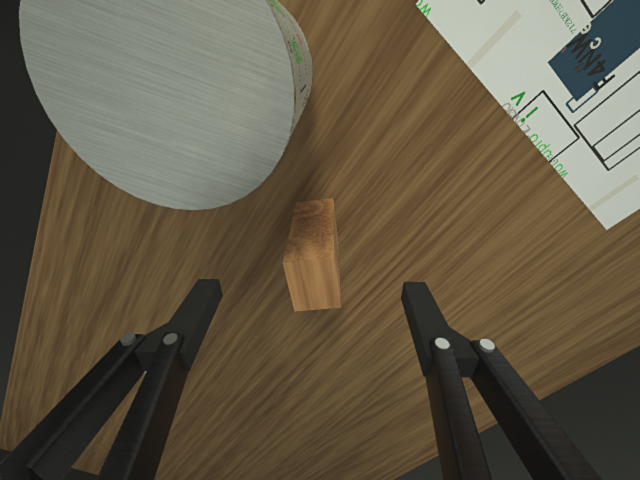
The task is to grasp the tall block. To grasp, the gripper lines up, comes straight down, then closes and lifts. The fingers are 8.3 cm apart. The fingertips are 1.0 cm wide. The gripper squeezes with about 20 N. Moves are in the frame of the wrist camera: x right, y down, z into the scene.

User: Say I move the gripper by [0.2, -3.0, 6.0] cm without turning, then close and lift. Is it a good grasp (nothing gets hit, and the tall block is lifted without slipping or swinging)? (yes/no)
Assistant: yes

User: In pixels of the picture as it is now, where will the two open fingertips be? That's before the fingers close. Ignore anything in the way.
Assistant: [252, 228] and [380, 229]

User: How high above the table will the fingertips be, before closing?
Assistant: 2.9 cm

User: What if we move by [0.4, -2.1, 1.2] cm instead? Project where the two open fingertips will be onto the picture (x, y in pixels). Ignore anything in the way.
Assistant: [237, 243] and [404, 244]

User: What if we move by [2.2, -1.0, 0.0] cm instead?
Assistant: [268, 267] and [449, 269]

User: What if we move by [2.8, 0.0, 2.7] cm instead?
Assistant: [288, 280] and [440, 282]

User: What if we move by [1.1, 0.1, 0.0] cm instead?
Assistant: [244, 291] and [425, 293]

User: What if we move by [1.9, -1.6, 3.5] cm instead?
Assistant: [273, 250] and [418, 251]

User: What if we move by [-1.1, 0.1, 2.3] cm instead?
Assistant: [215, 282] and [370, 284]

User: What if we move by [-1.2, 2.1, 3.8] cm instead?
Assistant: [222, 313] and [364, 315]

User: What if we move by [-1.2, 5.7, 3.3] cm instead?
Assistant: [219, 379] and [365, 382]
